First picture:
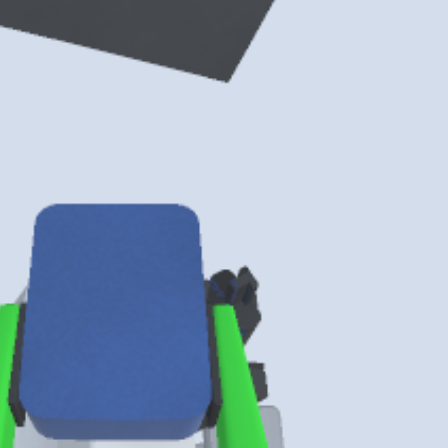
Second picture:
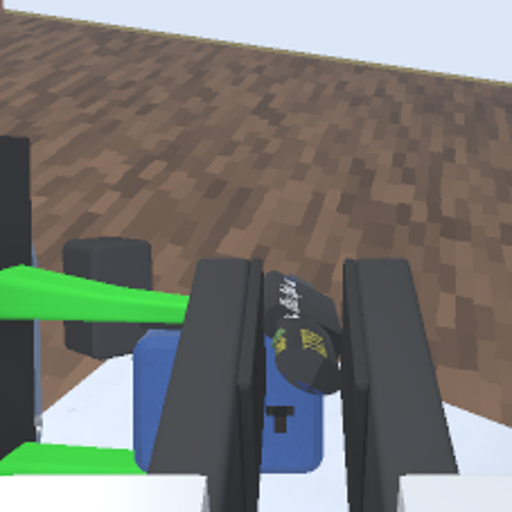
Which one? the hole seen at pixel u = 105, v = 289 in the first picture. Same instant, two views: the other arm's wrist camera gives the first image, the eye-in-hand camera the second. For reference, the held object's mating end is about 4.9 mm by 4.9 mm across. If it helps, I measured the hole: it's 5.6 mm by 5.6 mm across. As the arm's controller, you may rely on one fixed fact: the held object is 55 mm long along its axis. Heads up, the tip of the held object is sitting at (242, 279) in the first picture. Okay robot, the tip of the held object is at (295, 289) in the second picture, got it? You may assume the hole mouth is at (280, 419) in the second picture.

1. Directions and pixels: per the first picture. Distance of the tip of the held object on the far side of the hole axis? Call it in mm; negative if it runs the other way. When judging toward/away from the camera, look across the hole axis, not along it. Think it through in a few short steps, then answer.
The first picture: tip at (242, 279), hole at (105, 289)
The second picture: tip at (295, 289), hole at (280, 419)
Let g be the gap along the axis, d the offset away from the first picture's camera, and s the offset to the right in the first picture
s ≈ 25.7 mm
In the first picture it looks 0.2 mm out along the axis: 0.45 g - 0.87 d + 0.21 s = 0.2
In the second picture it looks 1.4 mm across the axis (right is positive): 0.97 d - 0.22 s = 1.4
Solving: g = 2.5 mm, d = 7.3 mm
Answer: +7.3
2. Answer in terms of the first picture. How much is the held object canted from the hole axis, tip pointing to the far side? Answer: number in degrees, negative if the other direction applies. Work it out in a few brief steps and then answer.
Tip at (242, 279)
10 mm back along its center line: (234, 300)
If it were straight, that would be at (235, 301)
The difference has a component of 1.2 px to the far side
At about 4.21 px/mm, that's 1.2 / 4.21 = 0.3 mm
Its tail end leans asin(0.3 / 10) = 2° that way, so its tip points to the near side
Answer: -2
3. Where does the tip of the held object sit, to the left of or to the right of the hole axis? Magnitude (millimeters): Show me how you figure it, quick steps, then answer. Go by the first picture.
Tip at (242, 279), hole at (105, 289)
Gap along the axis ≈ 2.5 mm
Pushed straight in, it lands at (244, 273)
Its miss has a component of 135.7 px right
Scale that way ≈ 5.27 px/mm
Offset = 135.7 / 5.27 = 25.7 mm
Answer: Right, 25.7 mm
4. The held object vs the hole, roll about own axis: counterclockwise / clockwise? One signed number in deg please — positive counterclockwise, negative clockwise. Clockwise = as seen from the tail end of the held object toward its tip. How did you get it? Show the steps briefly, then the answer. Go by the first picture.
Across its tip, its midline runs from (236, 269) to (249, 289)
Matched to the hole, that would run from (241, 268) to (243, 290)
So it's rolled about 27° clockwise
Answer: -27
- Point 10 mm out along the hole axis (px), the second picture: (279, 438)
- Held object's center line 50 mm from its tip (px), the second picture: (307, 360)
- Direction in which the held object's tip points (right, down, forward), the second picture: [-0.04, -0.06, 1.00]
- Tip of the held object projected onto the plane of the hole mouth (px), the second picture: (295, 287)
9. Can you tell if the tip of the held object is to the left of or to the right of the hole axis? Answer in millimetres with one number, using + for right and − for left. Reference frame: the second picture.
+3.0
